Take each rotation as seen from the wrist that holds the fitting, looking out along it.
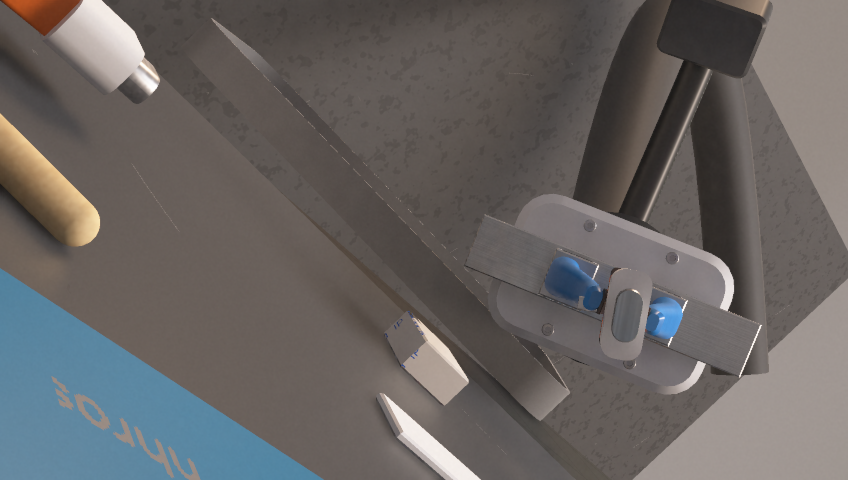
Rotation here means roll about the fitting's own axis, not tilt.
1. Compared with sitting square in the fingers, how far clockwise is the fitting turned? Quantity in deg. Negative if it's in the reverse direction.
11.9

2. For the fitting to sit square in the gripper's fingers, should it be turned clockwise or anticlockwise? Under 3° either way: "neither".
Anticlockwise
